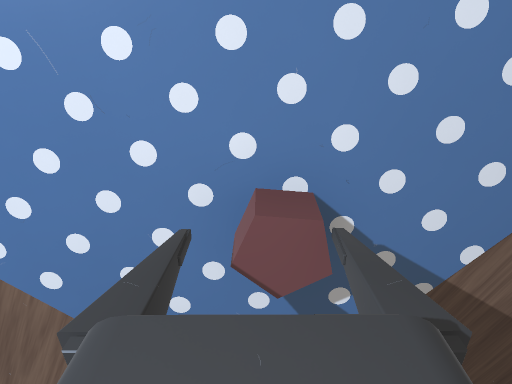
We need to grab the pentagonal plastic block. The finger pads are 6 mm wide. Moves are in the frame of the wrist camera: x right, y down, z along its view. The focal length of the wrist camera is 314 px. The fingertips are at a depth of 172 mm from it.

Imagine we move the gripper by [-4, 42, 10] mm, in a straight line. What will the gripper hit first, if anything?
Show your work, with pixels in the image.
Path of the gripper's tip: [261, 232] to [253, 302]
Height above the table: 29 mm to 37 mm
After 12 mm, a finger hits the pentagonal plastic block at [329, 259].
Answer: The pentagonal plastic block

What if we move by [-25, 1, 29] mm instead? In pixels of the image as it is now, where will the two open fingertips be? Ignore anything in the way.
[161, 228] and [281, 227]

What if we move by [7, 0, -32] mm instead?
[191, 242] and [364, 241]
